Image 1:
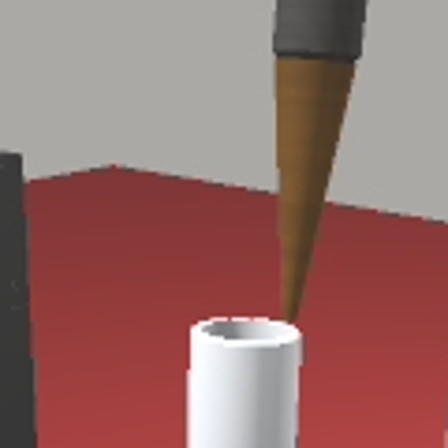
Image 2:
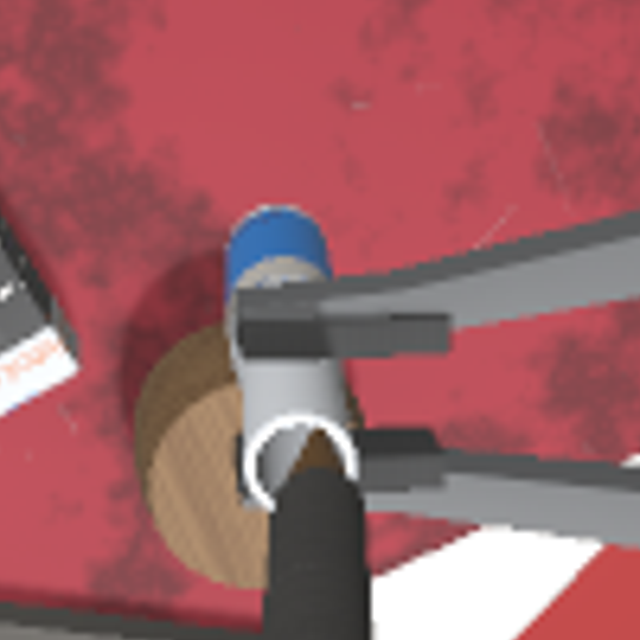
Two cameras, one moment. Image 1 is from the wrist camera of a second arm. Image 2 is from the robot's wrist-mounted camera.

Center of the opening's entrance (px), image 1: [245, 329]
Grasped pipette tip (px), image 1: [289, 318]
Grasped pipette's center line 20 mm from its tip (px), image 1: [303, 179]
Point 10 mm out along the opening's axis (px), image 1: [248, 263]
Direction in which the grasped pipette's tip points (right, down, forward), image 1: [-0.08, 0.96, 0.28]
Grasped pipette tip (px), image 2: [319, 433]
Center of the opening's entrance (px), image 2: [300, 467]
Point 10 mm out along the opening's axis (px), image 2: [303, 491]
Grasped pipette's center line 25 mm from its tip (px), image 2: [318, 484]
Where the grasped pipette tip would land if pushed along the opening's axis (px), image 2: [318, 427]
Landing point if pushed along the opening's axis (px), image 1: [288, 334]
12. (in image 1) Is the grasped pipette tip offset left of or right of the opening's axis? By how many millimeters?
6 mm right
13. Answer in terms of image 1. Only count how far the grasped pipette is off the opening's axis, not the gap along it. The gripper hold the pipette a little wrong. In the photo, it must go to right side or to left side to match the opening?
Left side
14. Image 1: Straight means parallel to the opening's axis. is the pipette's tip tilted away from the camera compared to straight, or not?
no
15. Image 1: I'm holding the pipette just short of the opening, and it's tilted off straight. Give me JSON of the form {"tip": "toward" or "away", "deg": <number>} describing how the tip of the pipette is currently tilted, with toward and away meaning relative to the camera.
{"tip": "toward", "deg": 3}
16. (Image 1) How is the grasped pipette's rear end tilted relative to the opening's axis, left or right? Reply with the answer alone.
Right
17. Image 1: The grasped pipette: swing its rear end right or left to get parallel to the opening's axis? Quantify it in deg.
3° left
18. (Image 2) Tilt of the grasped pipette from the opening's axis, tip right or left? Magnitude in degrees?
2° right
